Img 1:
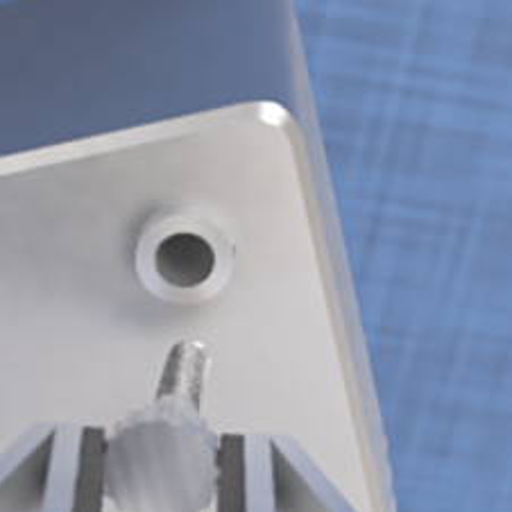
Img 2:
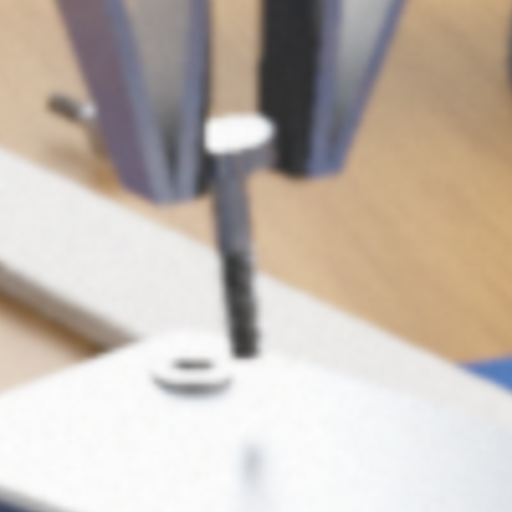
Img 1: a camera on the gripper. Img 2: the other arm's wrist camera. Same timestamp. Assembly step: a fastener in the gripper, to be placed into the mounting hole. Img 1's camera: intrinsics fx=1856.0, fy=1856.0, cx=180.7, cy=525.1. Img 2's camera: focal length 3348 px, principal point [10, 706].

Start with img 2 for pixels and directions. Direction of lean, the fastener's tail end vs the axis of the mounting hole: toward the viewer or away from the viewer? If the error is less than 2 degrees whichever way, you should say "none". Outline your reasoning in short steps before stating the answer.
Tip at [246, 358]
10 mm back along its center line: [232, 226]
If it were straight, that would be at [250, 226]
The difference has a component of 0.8 px away from the viewer
At about 4.31 px/mm, that's 0.8 / 4.31 = 0.2 mm
Its tail end leans asin(0.2 / 10) = 1° that way, so its tip points toward the viewer
=> none
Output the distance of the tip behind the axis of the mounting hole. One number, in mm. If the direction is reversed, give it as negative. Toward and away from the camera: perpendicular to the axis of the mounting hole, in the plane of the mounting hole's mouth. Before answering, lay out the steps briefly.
Img 2: tip at [246, 358], mounting hole at [193, 364]
Img 1: tip at [188, 359], mounting hole at [184, 260]
Let g be the gap along the axis, d the offset away from img 2's camera, and s the offset to the right in img 2
s ≈ 3.9 mm
In img 2 it looks 0.5 mm out along the axis: 0.94 g + 0.34 d = 0.5
In img 1 it looks 6.6 mm out along the axis: 0.44 g - 0.74 d + 0.51 s = 6.6
Solving: g = 2.3 mm, d = -4.9 mm
=> -4.9
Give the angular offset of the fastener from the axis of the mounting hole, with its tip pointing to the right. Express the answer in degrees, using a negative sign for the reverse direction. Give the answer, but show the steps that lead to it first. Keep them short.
Tip at [246, 358]
10 mm back along its center line: [232, 226]
If it were straight, that would be at [250, 226]
The difference has a component of 17.5 px to the left
At about 13.97 px/mm, that's 17.5 / 13.97 = 1.3 mm
Its tail end leans asin(1.3 / 10) = 7° that way, so its tip points to the right
=> 7
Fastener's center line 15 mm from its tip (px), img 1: [162, 460]
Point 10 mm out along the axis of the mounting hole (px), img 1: [181, 331]
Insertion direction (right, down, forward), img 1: [0.02, -0.56, 0.83]
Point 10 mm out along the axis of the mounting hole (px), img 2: [195, 235]
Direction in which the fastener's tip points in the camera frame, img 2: [0.13, 0.90, 0.41]
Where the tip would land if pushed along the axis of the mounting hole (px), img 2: [245, 388]
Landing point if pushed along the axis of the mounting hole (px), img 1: [189, 343]
